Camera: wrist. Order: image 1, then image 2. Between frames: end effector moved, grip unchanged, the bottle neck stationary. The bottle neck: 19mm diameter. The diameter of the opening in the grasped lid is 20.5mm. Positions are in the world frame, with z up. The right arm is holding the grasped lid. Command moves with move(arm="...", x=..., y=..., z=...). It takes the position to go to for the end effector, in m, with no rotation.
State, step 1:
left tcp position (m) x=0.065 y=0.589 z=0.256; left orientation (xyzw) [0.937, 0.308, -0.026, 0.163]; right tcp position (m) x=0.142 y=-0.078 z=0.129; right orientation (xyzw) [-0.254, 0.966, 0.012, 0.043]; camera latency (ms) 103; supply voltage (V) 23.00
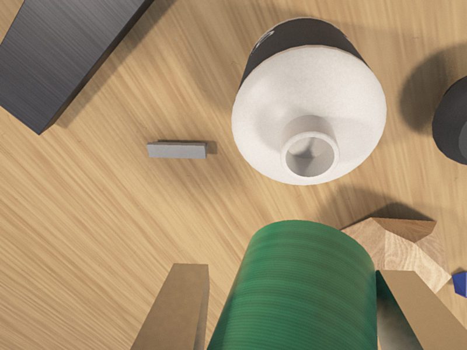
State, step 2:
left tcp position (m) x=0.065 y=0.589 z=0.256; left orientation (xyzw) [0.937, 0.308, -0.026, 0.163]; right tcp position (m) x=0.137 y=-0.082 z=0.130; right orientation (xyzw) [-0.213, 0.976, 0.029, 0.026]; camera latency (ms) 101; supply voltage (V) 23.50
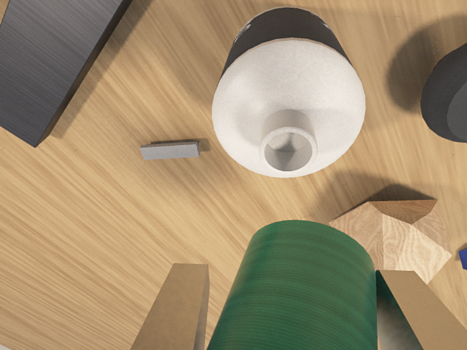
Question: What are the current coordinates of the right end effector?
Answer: x=0.137 y=-0.082 z=0.130
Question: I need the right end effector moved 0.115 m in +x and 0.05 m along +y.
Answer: move(arm="right", x=0.252, y=-0.032, z=0.130)
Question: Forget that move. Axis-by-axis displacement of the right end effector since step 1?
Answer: x=-0.005 y=-0.004 z=0.001
